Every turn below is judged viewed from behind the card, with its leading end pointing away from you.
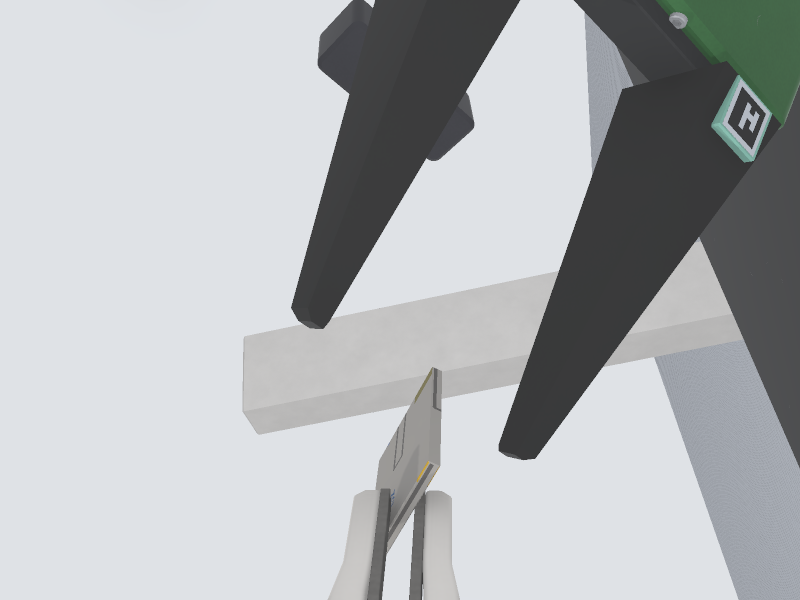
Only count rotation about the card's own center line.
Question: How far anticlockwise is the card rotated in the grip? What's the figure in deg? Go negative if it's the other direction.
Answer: -27.2
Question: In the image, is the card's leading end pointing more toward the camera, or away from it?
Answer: Away
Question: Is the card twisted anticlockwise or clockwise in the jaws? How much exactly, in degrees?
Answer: 27.2° clockwise
